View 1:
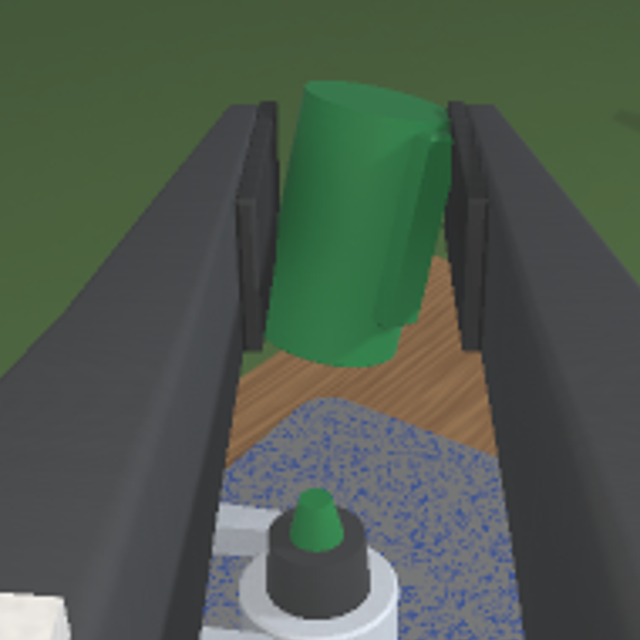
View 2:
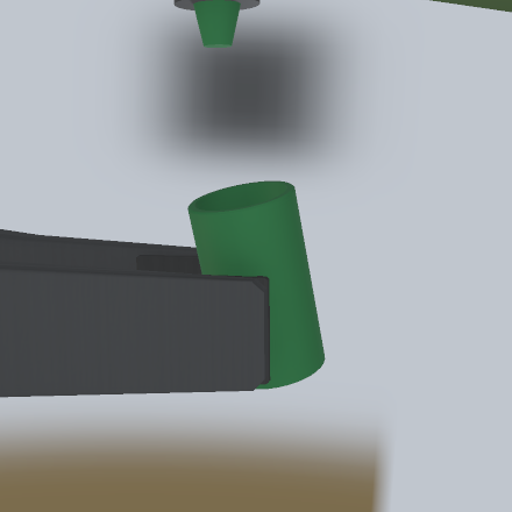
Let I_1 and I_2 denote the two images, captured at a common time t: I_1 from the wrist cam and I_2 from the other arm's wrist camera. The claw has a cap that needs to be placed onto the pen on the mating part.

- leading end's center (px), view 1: x=326, y=336
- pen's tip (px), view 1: x=315, y=498
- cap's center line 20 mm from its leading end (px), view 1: x=360, y=185
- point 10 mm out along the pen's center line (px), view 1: x=314, y=438
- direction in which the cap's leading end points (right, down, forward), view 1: [-0.21, 0.96, 0.21]
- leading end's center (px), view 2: x=240, y=195
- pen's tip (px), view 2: x=217, y=46
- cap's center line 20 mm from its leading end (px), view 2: x=263, y=308
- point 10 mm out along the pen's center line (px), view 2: x=218, y=111
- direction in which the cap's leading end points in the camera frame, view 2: [-0.19, -0.93, -0.30]
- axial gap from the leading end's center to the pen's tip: 24 mm
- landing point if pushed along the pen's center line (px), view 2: x=238, y=46
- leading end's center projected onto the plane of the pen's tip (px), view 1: x=329, y=484
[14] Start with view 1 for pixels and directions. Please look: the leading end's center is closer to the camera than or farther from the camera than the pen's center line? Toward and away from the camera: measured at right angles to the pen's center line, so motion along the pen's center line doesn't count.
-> farther
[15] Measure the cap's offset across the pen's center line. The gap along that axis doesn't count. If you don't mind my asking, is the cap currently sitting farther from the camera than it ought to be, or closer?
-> farther
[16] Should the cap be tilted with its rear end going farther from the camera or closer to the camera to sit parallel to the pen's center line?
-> closer
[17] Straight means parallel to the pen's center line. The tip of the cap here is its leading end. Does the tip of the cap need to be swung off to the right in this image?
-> Yes.
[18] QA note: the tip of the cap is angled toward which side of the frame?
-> Left
